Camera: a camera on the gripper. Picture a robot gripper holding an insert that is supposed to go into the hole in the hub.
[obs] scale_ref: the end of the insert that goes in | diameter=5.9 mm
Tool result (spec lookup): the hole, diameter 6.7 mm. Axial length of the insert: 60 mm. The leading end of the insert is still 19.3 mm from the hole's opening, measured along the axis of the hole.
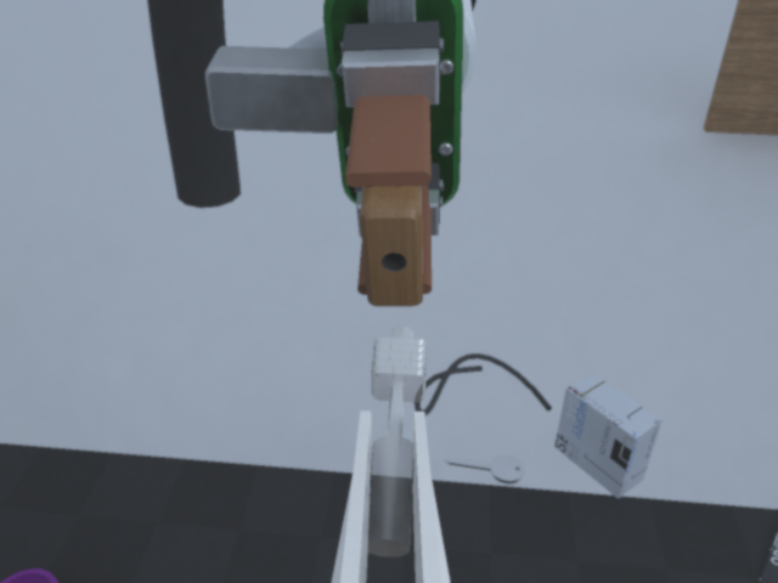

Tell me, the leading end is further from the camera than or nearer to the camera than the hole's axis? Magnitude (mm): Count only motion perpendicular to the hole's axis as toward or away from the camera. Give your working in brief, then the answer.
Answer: Leading end at (401, 332), hole at (394, 262)
Gap along the axis ≈ 19.3 mm
Pushed straight in, it lands at (403, 283)
Its miss has a component of 20.9 px further from the camera
Scale that way ≈ 2.53 px/mm
Offset = 20.9 / 2.53 = 8.3 mm
=> 8.3 mm further

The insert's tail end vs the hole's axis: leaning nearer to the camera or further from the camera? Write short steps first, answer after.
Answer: If it were straight, the insert would be seen about 47° from end-on
It's seen about 53° from end-on
Its tail end leans 53 - 47 = 6° further from the camera, so its leading end points nearer to the camera
=> further

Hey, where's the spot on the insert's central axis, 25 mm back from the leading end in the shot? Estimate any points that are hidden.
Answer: (396, 410)

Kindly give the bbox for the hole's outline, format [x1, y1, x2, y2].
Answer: [382, 253, 405, 270]

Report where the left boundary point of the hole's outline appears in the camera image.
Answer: (382, 262)

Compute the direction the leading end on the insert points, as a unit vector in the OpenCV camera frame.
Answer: [0.07, -0.76, 0.65]

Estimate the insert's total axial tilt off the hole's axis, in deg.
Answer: 6
